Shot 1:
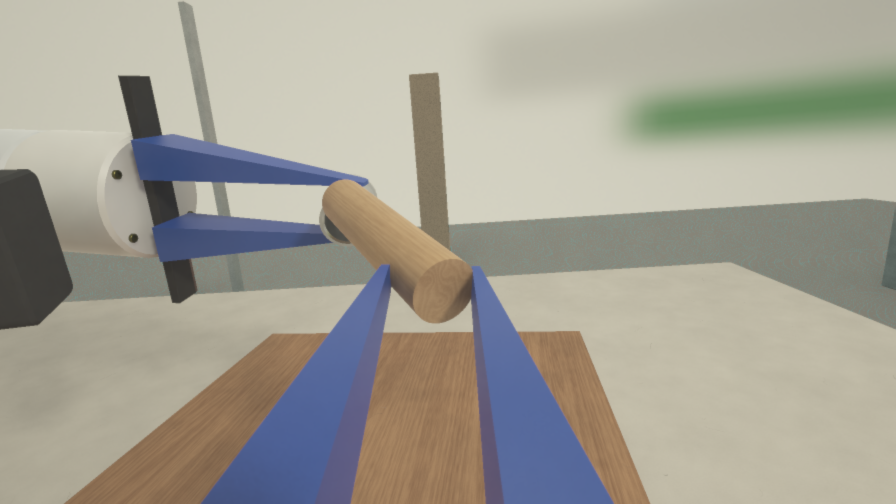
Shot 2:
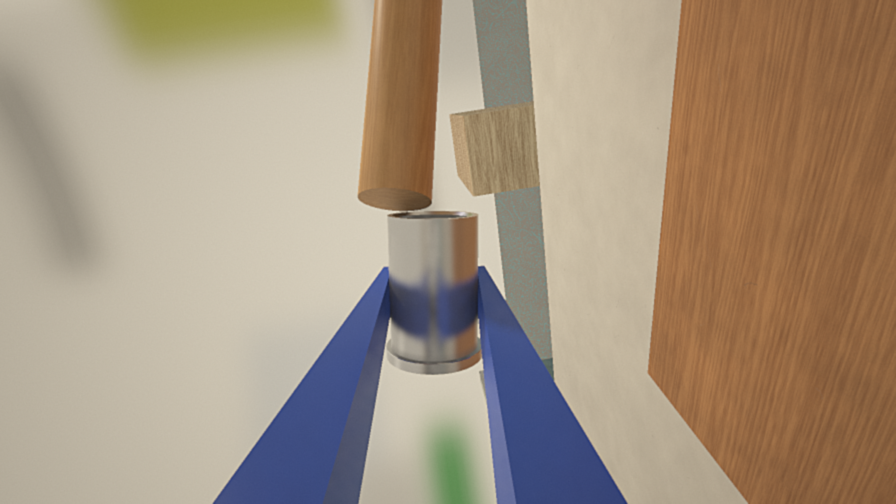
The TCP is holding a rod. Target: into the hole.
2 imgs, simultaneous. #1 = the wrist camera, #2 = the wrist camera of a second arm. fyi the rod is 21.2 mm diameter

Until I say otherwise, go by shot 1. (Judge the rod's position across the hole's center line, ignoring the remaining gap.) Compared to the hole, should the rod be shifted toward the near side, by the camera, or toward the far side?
Toward the far side, 10 mm.
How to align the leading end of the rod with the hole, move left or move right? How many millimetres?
right, 3 mm
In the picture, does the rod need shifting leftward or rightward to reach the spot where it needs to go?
It needs shifting rightward.
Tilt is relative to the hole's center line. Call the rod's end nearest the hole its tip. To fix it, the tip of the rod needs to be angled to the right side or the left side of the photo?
It needs to be angled to the right side.
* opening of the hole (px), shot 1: (346, 221)
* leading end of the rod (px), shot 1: (344, 201)
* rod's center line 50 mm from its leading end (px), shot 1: (385, 238)
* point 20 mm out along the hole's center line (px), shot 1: (343, 234)
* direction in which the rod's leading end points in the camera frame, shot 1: [-0.50, -0.37, 0.78]
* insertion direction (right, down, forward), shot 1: [-0.15, -0.36, 0.92]
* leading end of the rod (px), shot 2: (395, 200)
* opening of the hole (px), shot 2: (432, 214)
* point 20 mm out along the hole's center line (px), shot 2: (432, 143)
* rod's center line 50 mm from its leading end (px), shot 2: (405, 45)
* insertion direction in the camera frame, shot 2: [0.01, 0.98, 0.18]
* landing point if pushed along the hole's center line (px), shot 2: (395, 214)
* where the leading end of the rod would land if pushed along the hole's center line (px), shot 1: (345, 199)
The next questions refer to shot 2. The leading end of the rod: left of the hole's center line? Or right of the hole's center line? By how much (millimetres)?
left, 11 mm
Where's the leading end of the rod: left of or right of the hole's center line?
left
